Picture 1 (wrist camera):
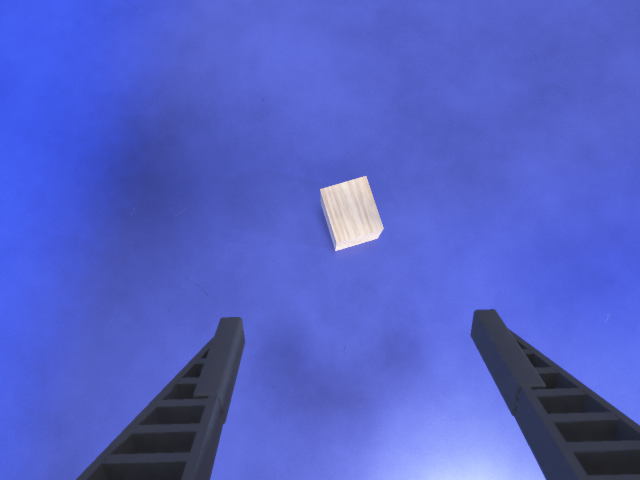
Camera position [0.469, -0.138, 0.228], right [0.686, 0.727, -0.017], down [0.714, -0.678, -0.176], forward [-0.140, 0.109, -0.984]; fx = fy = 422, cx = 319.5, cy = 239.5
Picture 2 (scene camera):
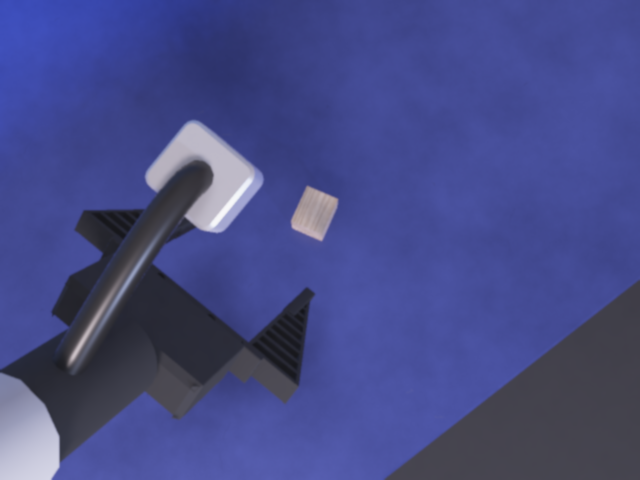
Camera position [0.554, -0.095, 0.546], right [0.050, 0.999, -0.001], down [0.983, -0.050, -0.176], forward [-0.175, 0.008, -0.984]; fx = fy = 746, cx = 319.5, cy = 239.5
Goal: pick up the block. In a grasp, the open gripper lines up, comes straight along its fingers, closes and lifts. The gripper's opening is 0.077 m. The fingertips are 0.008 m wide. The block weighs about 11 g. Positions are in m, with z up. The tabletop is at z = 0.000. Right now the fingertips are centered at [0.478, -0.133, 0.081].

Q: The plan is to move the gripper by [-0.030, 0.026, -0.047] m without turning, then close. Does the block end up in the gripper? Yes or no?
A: No
